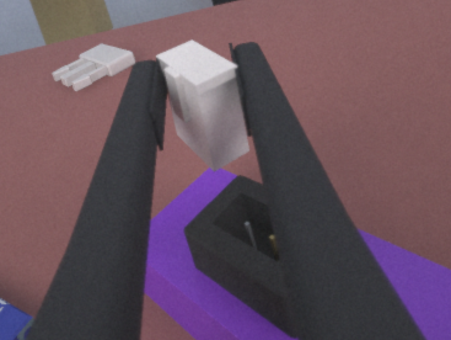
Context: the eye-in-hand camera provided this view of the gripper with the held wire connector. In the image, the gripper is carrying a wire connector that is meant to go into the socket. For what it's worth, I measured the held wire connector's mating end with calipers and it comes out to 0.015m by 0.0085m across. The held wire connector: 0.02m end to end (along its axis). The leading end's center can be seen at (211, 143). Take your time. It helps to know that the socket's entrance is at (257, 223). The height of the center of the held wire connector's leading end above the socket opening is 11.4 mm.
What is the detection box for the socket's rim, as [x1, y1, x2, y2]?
[211, 192, 306, 261]
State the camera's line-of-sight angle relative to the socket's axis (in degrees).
47.6
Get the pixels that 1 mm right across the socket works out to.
5.3
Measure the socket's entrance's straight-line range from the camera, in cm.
9.6 cm
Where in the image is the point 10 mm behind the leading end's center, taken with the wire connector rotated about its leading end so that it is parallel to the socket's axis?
(198, 101)
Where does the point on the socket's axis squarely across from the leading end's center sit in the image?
(242, 172)
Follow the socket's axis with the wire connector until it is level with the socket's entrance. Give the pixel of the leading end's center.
(225, 189)
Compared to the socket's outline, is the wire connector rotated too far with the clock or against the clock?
with
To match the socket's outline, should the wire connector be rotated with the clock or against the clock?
against
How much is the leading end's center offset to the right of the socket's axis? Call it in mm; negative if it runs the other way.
-4.2
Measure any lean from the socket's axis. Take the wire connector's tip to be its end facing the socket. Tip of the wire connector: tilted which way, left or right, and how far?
4.0° to the left
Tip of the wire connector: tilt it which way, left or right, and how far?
4.0° to the right
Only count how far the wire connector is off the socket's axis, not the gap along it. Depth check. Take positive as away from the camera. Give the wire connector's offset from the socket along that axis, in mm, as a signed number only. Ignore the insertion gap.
+11.5
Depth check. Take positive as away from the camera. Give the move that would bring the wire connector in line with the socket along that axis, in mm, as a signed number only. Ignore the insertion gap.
-11.5
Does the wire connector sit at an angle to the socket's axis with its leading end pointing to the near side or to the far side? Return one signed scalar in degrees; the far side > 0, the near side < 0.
4.9
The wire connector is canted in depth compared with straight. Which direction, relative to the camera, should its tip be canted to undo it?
Toward the camera
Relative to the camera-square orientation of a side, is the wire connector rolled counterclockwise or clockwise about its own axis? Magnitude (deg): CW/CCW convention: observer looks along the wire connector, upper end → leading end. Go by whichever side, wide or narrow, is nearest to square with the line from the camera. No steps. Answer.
25.2° counterclockwise
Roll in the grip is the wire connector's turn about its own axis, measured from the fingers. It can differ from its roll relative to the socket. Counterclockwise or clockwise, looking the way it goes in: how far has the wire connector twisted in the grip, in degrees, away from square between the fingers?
counterclockwise, 29.9 degrees
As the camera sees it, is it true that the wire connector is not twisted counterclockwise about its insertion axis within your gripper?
No
